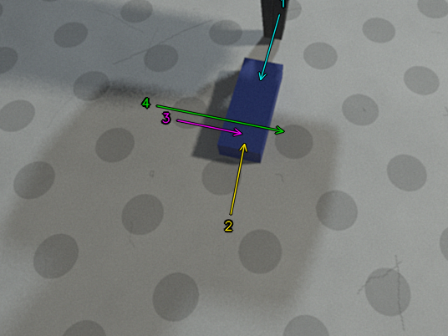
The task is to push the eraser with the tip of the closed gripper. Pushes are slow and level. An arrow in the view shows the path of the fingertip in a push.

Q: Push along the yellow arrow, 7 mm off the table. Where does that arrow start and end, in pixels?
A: From (230, 214) to (244, 144)

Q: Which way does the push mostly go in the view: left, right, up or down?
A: up

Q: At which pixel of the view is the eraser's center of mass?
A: (252, 108)

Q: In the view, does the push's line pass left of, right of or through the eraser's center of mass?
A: Through it

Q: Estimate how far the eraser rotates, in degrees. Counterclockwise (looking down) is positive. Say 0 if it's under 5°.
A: 0
